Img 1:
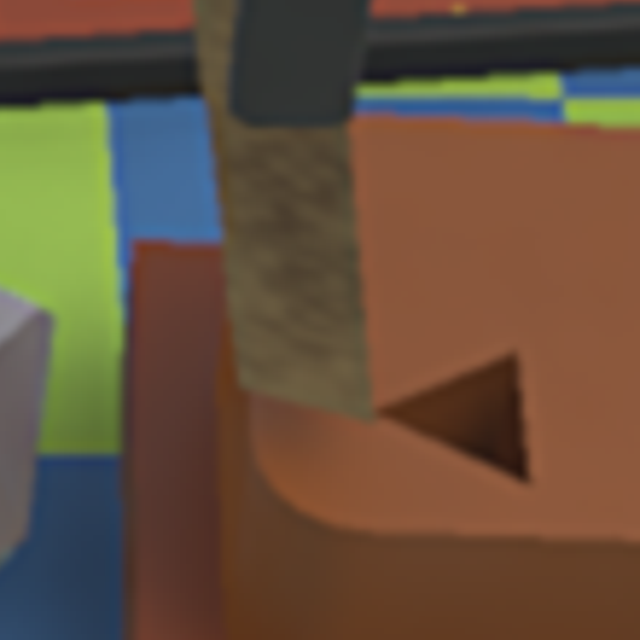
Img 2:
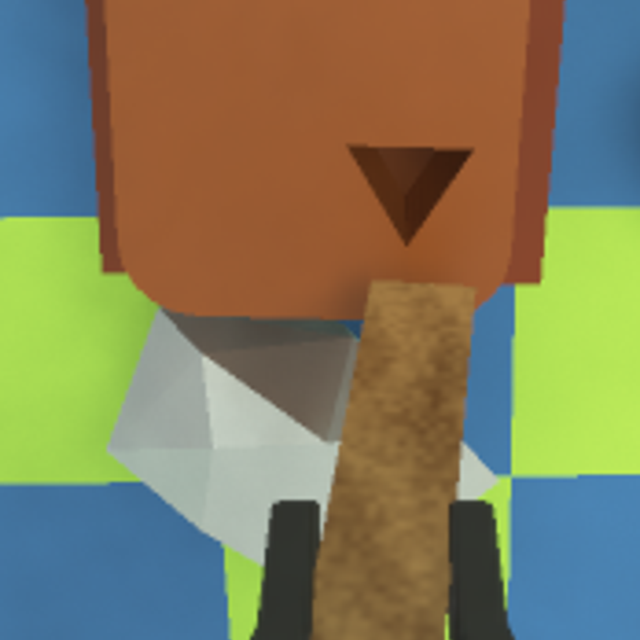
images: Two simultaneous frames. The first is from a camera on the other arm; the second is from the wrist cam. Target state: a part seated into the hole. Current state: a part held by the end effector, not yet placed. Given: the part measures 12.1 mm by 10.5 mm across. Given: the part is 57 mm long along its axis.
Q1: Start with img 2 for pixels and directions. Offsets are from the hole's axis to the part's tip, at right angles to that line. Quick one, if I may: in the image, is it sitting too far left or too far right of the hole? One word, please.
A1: right
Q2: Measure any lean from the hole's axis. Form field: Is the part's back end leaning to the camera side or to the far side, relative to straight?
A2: The back end leans 10° to the far side.
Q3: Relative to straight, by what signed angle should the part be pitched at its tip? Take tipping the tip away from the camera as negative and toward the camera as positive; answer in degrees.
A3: -10°
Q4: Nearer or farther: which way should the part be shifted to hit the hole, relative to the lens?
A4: Nearer
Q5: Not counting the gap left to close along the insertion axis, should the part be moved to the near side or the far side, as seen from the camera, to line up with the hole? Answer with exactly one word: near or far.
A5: near
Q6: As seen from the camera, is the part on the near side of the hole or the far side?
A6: far
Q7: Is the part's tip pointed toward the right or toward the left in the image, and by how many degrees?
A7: Toward the right, 7°
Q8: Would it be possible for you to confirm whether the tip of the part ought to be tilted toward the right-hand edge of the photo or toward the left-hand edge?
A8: It ought to be tilted toward the left-hand edge.
